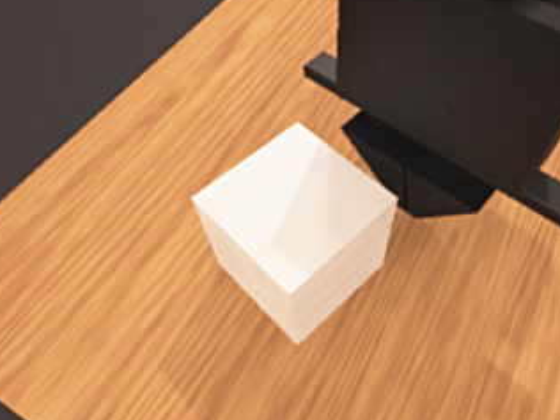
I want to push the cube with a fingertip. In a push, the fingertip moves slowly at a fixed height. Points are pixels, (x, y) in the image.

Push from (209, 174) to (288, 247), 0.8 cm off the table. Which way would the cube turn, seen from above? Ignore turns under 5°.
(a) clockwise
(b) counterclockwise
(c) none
c
